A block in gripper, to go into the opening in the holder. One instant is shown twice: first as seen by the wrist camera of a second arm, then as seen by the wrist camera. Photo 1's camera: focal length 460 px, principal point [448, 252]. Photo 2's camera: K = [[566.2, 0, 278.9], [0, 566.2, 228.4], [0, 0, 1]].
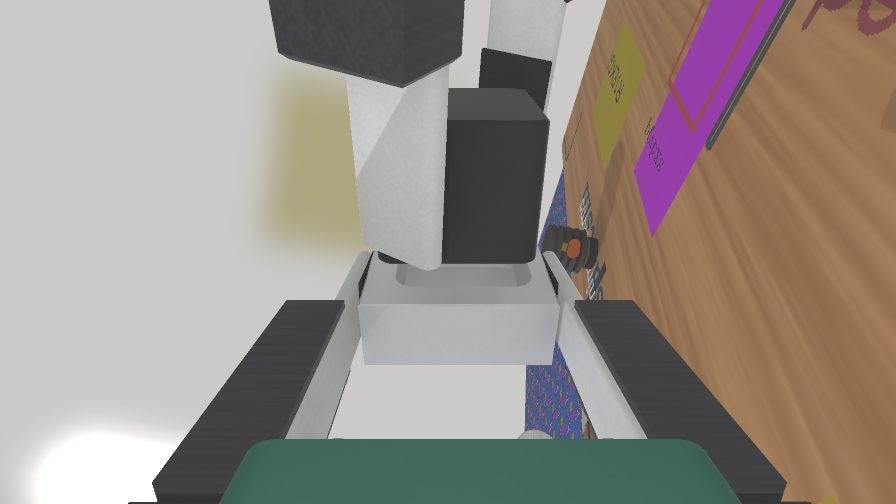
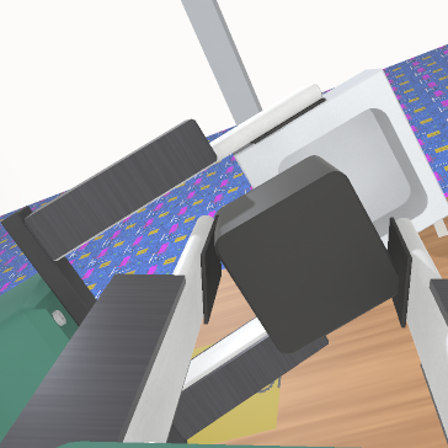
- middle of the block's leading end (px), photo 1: [455, 229]
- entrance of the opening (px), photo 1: [462, 252]
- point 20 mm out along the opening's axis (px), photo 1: [463, 198]
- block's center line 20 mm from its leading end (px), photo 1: [456, 158]
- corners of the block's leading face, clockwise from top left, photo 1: [395, 203], [514, 203], [534, 264], [379, 264]
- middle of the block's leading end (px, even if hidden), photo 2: [294, 233]
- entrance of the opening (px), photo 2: [354, 186]
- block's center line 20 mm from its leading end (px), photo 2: [304, 251]
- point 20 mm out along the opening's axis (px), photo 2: [369, 197]
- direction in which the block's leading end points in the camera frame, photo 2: [-0.11, -0.25, 0.96]
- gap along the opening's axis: 22 mm
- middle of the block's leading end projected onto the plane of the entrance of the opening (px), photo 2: [286, 217]
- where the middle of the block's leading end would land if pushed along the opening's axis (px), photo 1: [455, 295]
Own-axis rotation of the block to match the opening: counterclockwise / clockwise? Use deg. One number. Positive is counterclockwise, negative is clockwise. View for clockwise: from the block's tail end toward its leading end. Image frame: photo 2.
0
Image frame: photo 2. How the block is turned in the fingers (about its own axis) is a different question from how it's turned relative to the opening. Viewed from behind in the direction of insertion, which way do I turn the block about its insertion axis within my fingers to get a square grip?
Clockwise
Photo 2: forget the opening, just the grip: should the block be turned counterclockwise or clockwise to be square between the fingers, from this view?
clockwise
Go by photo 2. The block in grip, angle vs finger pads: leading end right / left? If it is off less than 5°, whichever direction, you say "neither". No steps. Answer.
left
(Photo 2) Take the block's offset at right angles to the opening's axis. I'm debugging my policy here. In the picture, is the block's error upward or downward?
Downward
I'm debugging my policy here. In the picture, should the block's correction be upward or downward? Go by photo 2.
Upward
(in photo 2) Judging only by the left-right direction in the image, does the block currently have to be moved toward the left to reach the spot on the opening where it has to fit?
No
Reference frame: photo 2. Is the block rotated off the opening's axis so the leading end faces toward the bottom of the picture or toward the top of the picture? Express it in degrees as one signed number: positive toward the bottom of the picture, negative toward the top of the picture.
0
